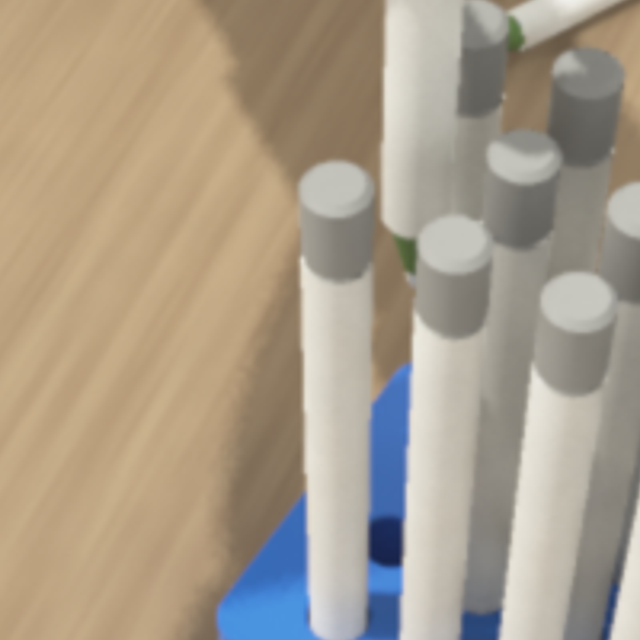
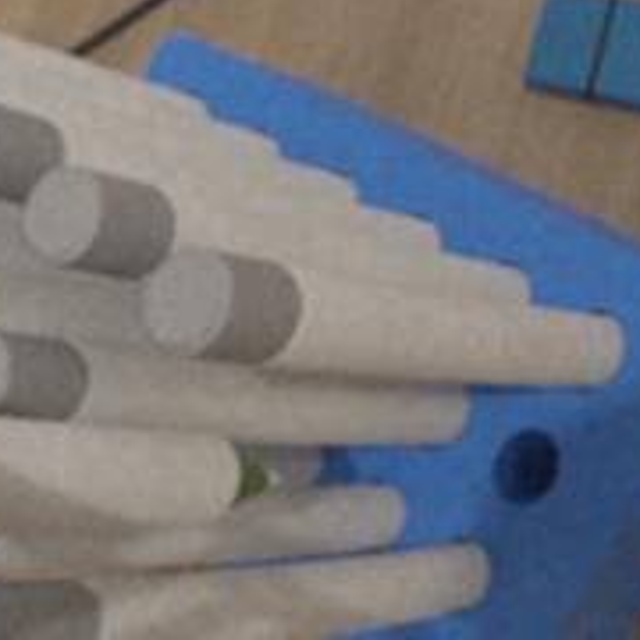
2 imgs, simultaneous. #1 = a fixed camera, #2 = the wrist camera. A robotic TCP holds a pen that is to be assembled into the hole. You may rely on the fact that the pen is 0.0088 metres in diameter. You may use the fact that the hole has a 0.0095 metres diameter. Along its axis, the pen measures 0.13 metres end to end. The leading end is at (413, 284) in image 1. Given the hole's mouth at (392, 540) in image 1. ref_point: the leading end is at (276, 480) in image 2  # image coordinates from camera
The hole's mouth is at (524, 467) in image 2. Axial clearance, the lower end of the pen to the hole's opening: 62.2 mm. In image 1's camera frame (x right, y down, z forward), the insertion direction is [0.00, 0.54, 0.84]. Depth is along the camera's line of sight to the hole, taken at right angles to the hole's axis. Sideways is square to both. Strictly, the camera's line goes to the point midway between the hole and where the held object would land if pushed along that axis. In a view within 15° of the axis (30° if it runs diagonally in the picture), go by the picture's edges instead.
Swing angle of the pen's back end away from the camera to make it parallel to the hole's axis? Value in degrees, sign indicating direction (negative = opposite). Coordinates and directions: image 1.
0

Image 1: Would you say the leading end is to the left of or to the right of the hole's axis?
right

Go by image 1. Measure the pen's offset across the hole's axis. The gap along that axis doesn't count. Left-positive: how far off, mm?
-1.6 mm
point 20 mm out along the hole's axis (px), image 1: (394, 467)
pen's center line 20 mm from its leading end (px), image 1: (417, 181)
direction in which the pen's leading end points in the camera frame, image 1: [0.00, 0.54, 0.84]
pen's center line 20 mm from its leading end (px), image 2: (161, 479)
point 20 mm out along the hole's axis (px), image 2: (463, 471)
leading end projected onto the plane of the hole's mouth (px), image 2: (513, 469)
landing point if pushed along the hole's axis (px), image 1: (402, 539)
